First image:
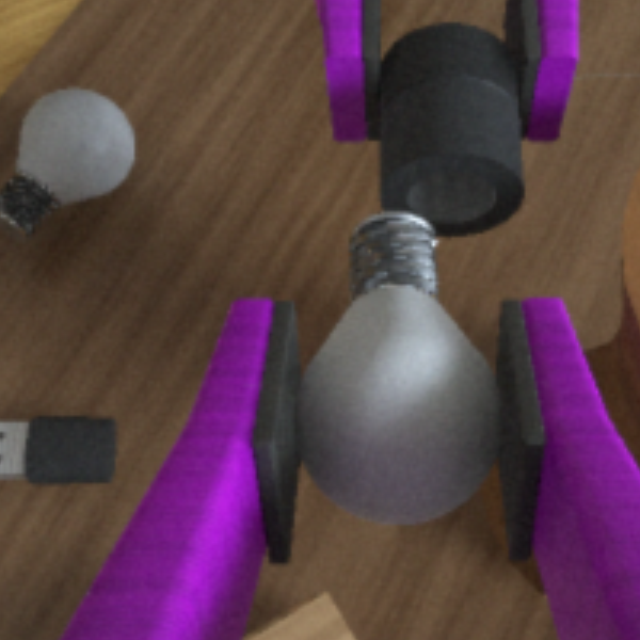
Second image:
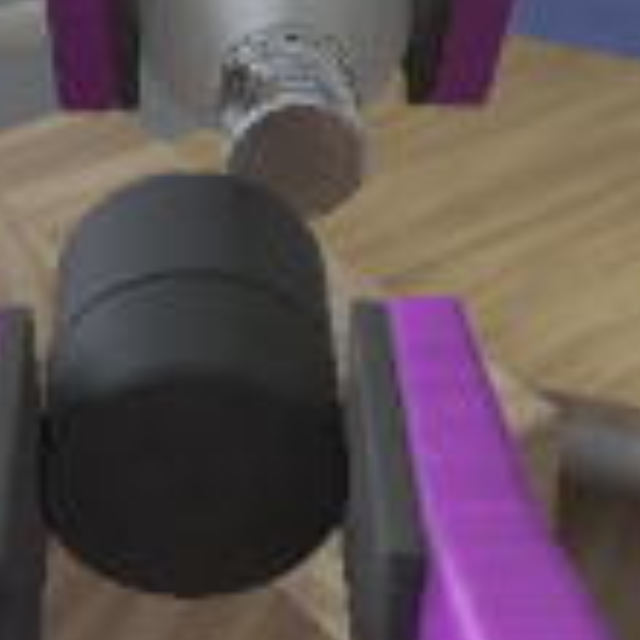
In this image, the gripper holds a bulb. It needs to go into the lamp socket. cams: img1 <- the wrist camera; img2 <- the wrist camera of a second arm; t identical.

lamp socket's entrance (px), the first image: (452, 198)
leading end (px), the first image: (392, 235)
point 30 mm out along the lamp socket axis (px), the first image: (458, 387)
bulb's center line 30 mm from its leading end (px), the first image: (399, 440)
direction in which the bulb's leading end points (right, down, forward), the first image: [-0.05, -0.90, 0.44]
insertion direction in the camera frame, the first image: [-0.02, -0.91, 0.41]
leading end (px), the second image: (297, 163)
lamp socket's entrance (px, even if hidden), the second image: (190, 288)
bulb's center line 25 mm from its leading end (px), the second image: (275, 15)
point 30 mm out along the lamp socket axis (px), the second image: (188, 101)
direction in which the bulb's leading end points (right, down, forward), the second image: [0.04, 0.66, -0.75]
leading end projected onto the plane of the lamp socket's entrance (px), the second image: (304, 229)
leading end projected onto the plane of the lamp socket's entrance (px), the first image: (391, 176)
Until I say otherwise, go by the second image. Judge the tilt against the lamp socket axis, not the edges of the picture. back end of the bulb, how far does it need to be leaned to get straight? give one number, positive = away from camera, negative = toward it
+2°
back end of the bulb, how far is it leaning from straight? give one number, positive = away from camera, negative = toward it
-2°
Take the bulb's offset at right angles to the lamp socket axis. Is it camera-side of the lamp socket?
Yes.
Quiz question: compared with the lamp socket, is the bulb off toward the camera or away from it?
Toward it
